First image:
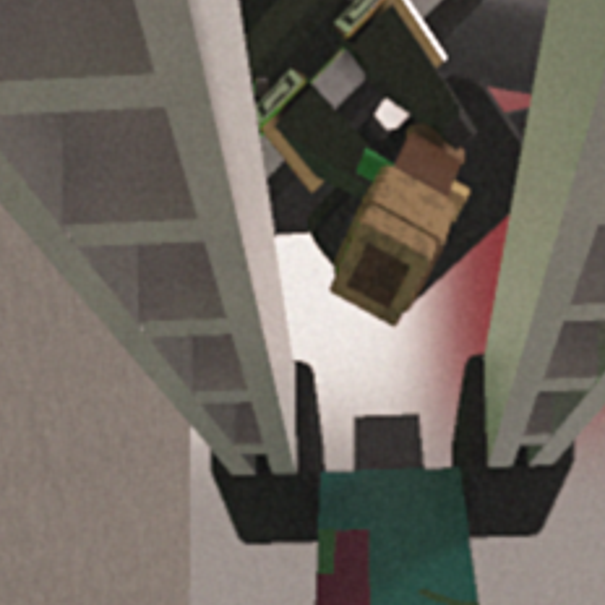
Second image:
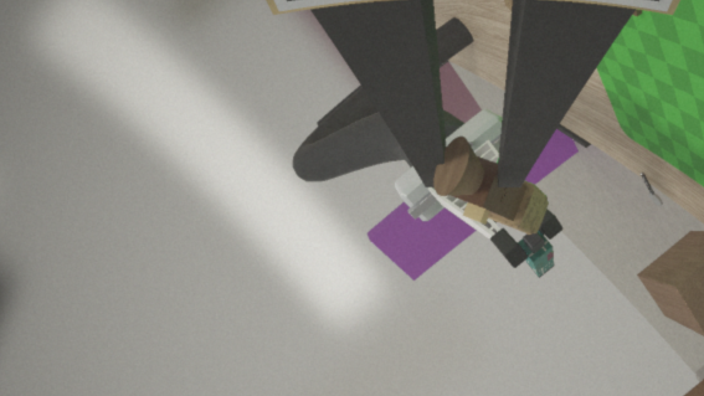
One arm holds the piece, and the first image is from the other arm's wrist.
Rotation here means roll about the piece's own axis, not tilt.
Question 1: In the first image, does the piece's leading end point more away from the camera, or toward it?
Toward
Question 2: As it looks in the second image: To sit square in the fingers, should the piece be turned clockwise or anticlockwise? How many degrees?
23° anticlockwise
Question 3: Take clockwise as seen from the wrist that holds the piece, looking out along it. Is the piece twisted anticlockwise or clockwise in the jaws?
Clockwise
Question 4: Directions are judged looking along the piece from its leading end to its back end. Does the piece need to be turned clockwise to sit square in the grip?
Yes
